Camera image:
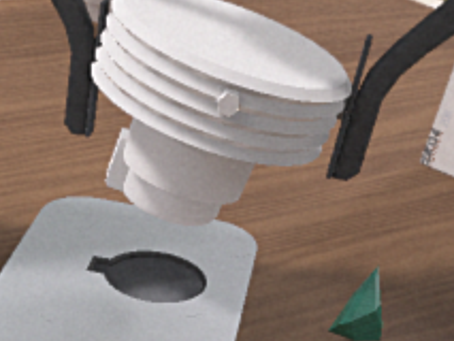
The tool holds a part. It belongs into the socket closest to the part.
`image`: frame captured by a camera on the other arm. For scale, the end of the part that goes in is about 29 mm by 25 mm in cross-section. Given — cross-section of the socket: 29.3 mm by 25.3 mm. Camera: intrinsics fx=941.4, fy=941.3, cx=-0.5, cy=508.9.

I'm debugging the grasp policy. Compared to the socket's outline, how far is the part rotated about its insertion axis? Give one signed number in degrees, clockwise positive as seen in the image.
-8.4°
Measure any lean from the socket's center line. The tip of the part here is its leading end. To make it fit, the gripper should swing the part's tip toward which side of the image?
Right
